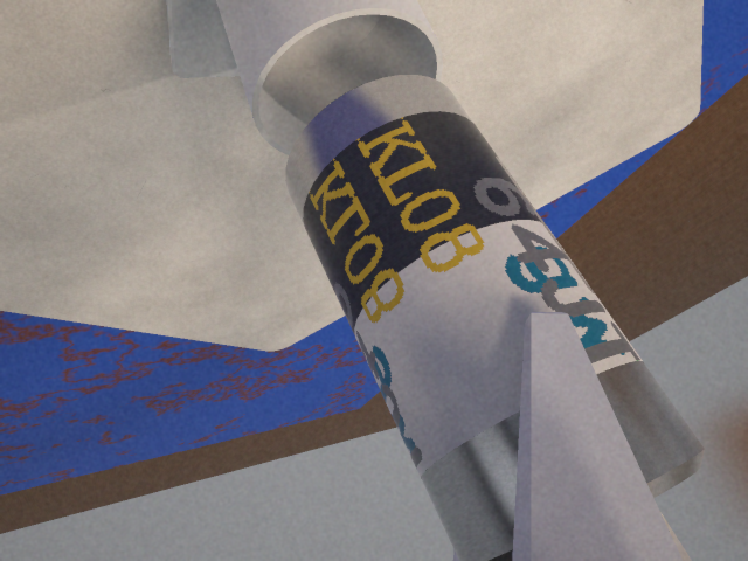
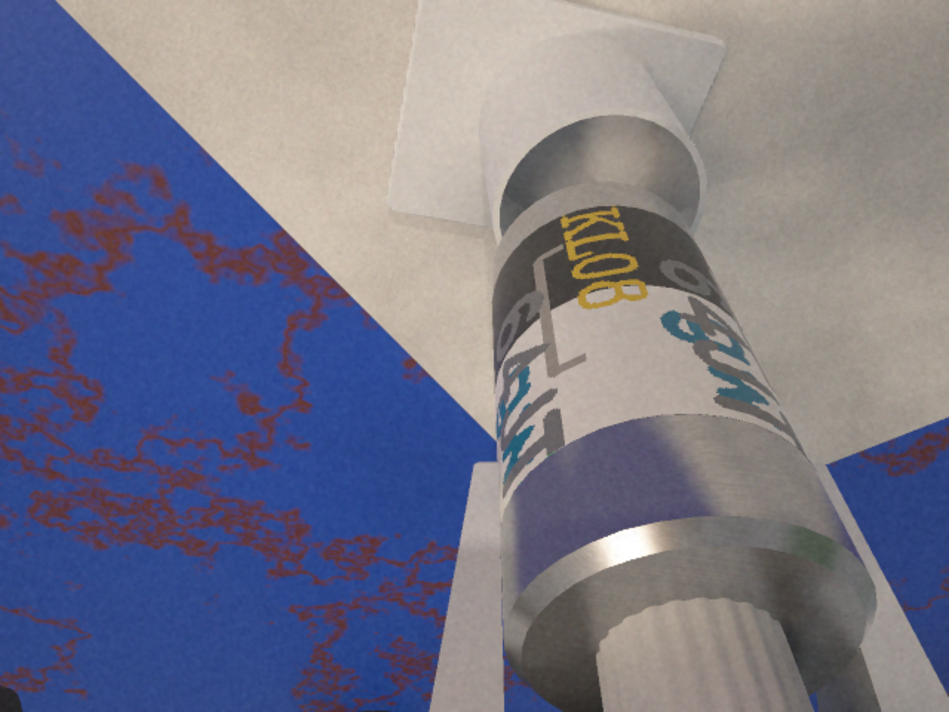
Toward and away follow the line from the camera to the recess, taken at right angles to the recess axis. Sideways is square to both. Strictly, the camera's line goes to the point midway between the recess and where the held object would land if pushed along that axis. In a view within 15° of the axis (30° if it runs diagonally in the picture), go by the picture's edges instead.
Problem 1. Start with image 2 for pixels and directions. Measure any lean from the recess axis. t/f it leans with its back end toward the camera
true
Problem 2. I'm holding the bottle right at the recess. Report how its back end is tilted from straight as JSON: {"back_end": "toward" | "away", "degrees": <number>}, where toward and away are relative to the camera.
{"back_end": "toward", "degrees": 6.2}
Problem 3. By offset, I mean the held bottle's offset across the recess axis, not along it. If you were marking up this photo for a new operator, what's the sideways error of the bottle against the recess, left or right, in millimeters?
Left, 5.8 mm
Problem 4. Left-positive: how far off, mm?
5.8 mm
